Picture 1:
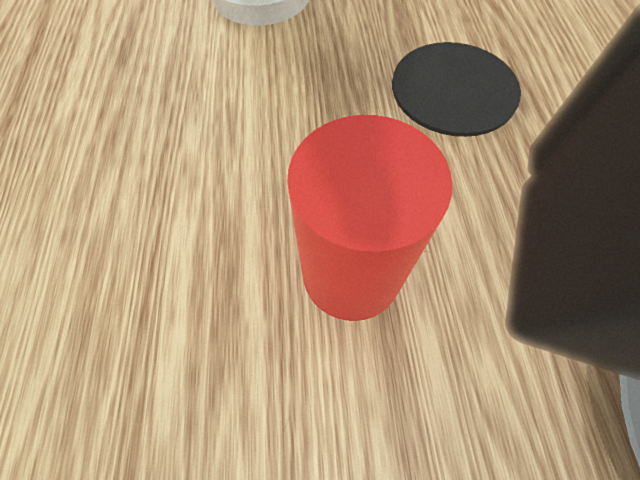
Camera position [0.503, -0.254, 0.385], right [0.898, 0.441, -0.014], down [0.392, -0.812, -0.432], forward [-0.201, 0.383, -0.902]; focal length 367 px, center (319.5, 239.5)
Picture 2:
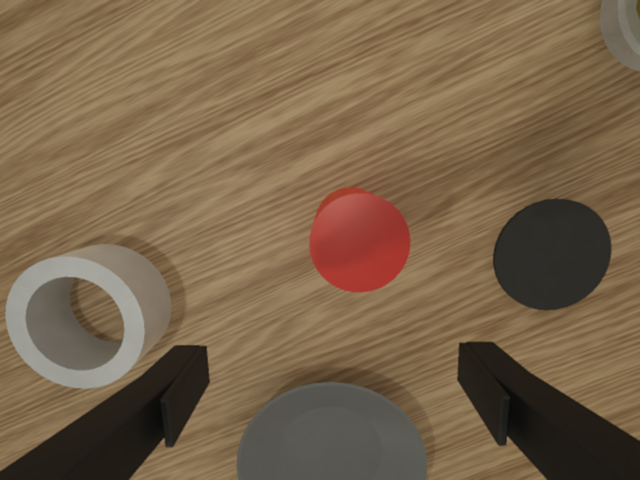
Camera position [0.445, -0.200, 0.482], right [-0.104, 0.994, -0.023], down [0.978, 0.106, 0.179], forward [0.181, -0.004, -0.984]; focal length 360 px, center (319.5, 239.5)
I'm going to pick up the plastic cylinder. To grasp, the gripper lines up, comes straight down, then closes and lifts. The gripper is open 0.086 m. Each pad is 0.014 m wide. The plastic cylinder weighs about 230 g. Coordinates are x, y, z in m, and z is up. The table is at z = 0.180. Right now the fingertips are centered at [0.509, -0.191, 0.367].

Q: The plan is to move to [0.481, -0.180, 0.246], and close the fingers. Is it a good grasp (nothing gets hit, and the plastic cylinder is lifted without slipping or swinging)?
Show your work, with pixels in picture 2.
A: Open fingertips: [287, 233] and [417, 230]
Their height above the table: 0.066 m
Way in: clear.
The fingers overlap it by 0.030 m from their tips.
Width at the pads: 0.058 m
Once gripped, the pads press on it head-on.
Weight: about 230 g
Center of mass: [353, 231], 0.002 m horizontally from the middle of where it's gripped
The pads can hold that.
Answer: Yes

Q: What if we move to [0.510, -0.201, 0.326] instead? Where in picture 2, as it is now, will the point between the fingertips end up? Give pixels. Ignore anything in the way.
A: [309, 317]

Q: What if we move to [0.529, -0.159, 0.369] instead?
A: [418, 428]
